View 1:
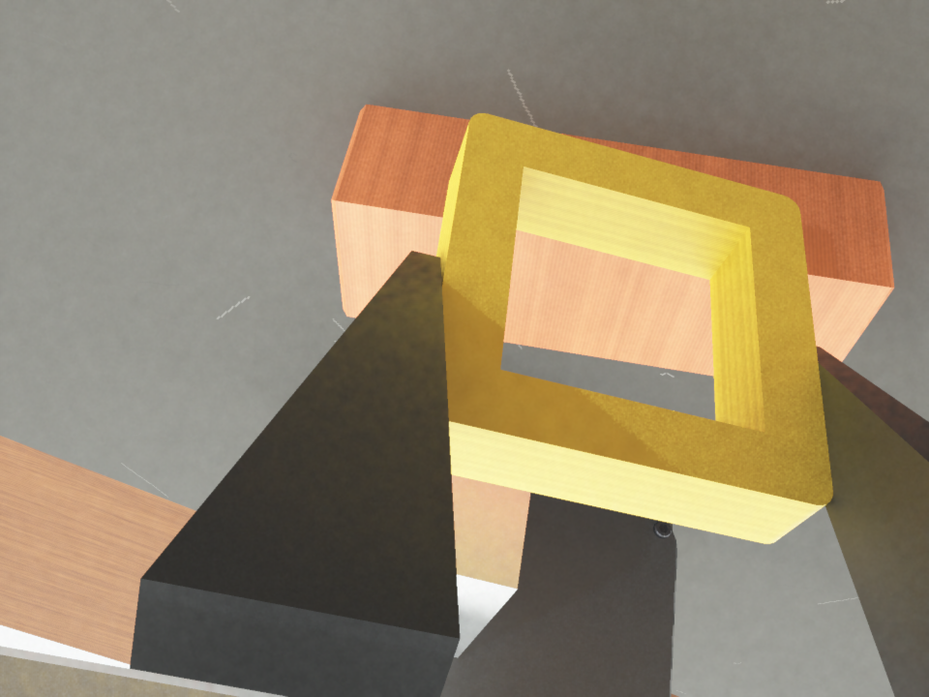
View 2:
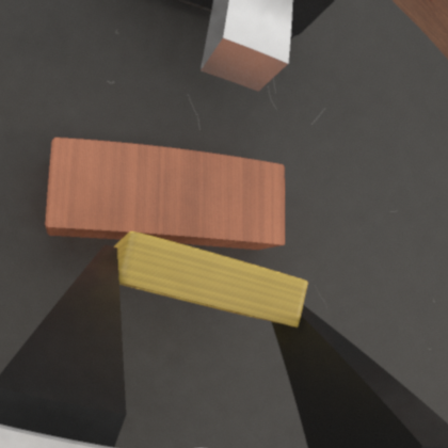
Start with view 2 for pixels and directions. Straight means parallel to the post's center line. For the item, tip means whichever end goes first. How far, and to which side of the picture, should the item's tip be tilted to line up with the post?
2° to the left

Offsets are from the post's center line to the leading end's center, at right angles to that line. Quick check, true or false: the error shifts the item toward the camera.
True

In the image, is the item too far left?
Yes
